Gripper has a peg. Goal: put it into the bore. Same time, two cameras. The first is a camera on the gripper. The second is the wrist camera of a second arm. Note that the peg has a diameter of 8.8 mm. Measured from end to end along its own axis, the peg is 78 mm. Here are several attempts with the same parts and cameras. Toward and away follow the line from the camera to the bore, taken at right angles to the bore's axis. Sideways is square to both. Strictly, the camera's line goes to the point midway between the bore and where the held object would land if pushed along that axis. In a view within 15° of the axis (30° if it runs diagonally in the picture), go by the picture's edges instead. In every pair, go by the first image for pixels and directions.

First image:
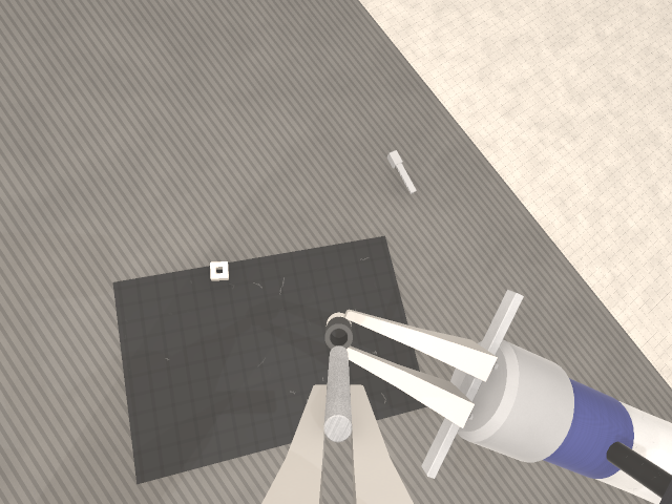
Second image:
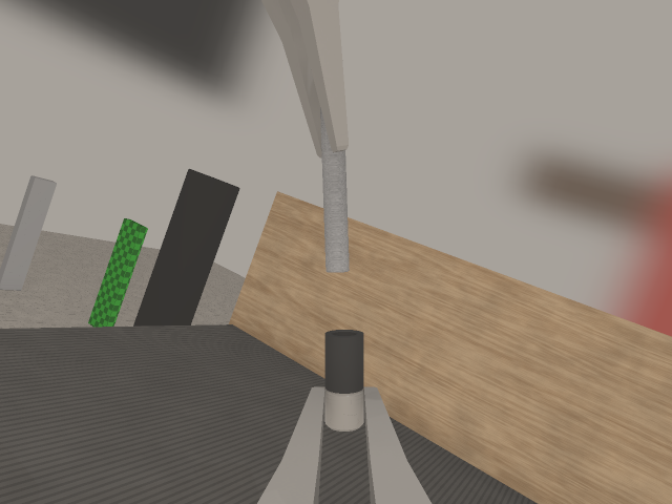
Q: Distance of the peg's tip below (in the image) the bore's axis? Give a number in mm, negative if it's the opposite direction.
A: 2.8
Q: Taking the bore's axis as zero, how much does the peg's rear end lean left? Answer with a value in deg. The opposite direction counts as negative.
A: 0
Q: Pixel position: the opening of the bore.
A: (338, 337)
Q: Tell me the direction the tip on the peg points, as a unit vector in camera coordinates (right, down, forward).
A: [-0.01, -0.09, 1.00]

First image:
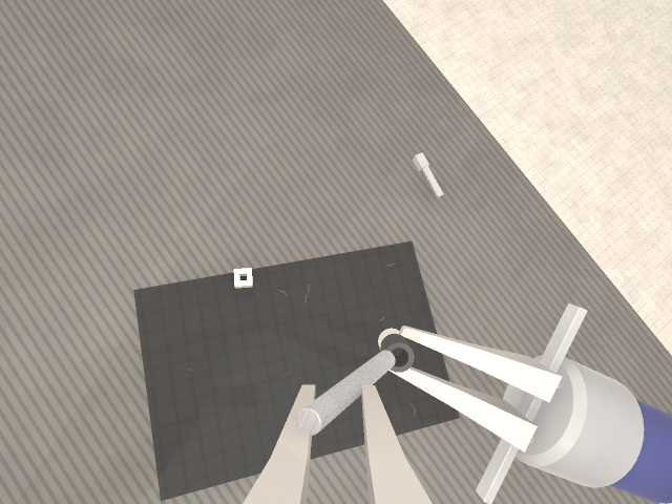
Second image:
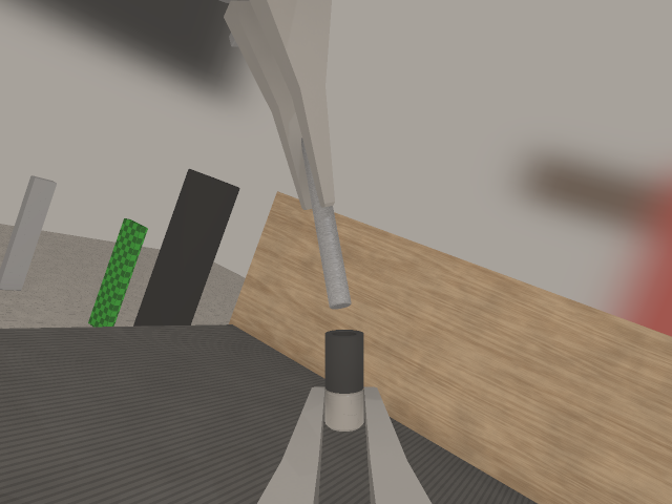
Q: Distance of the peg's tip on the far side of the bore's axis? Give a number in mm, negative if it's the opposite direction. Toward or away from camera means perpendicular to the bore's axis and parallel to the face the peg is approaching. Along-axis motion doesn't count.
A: -4.3
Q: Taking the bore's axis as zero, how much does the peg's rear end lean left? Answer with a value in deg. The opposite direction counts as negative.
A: 22
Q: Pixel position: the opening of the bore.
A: (399, 357)
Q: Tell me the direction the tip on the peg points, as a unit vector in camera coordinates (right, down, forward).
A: [0.40, -0.05, 0.92]

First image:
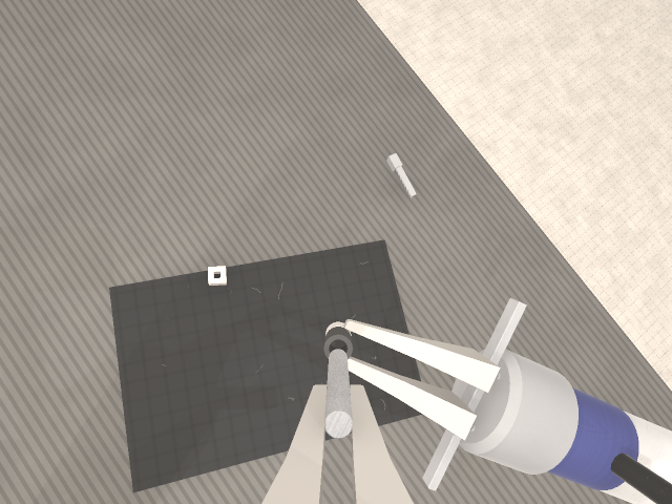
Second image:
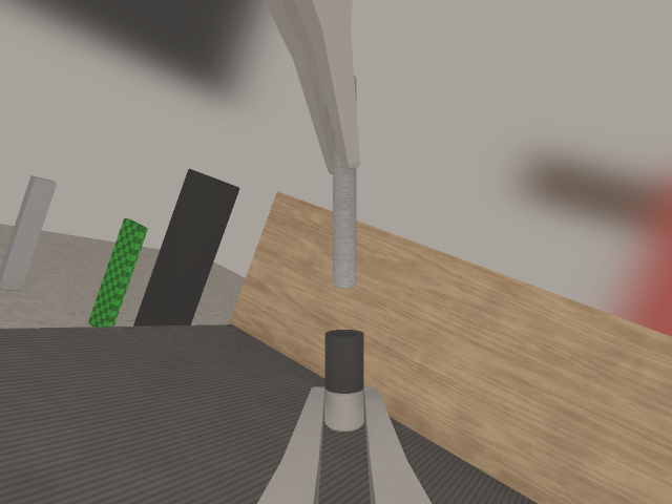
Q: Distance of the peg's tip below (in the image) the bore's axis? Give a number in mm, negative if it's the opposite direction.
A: 0.0
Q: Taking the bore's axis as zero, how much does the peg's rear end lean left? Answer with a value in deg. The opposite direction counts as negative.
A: 0
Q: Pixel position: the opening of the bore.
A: (338, 348)
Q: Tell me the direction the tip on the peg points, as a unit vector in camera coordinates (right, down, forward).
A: [-0.02, -0.05, 1.00]

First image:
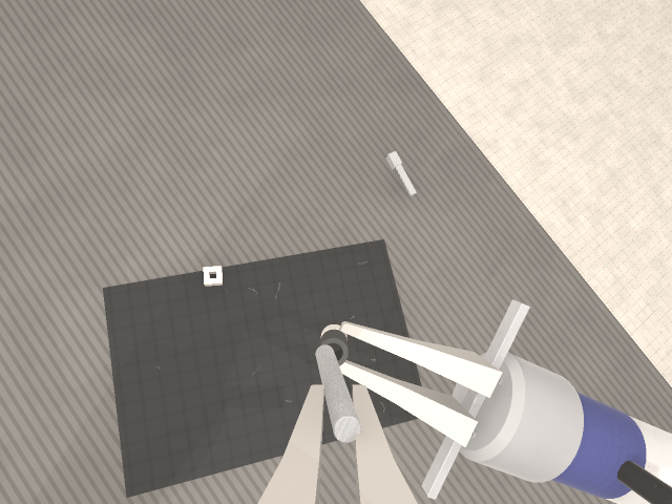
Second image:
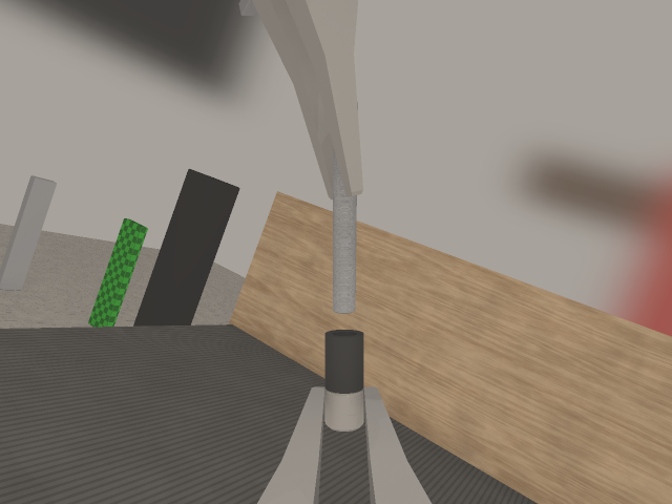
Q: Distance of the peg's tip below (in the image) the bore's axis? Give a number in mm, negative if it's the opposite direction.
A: -1.7
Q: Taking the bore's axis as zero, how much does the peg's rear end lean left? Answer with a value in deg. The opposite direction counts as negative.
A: -7
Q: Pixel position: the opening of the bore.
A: (333, 352)
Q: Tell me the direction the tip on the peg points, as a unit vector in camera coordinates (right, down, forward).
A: [-0.13, -0.10, 0.99]

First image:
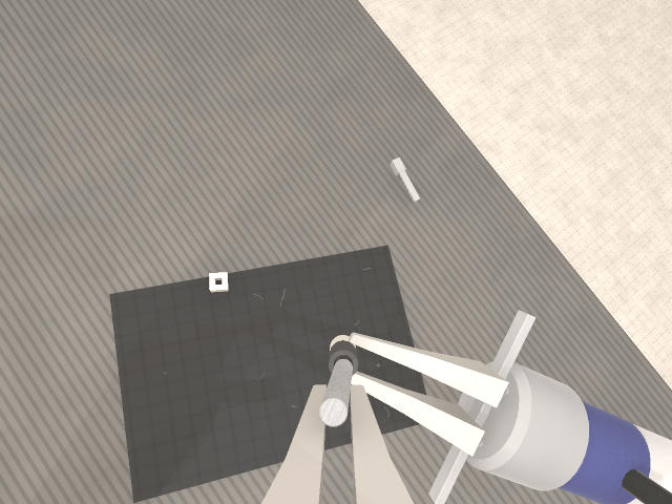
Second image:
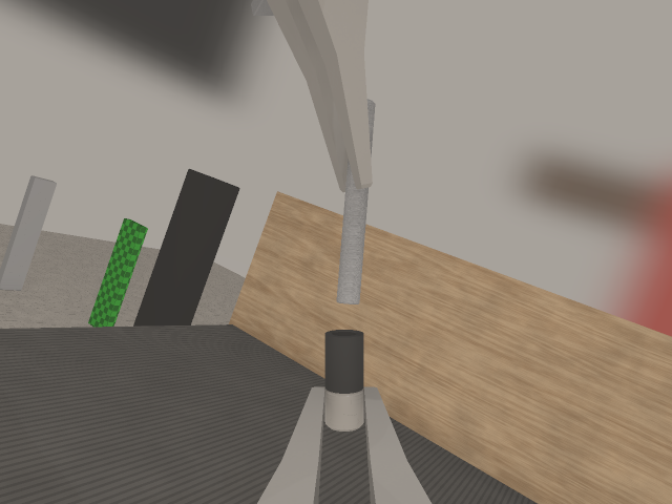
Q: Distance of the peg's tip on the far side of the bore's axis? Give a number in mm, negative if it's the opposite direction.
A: -1.5
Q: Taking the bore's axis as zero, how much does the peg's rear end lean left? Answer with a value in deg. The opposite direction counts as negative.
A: 3
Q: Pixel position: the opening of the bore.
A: (343, 364)
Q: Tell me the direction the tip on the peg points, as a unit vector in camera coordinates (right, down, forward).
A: [0.04, 0.06, 1.00]
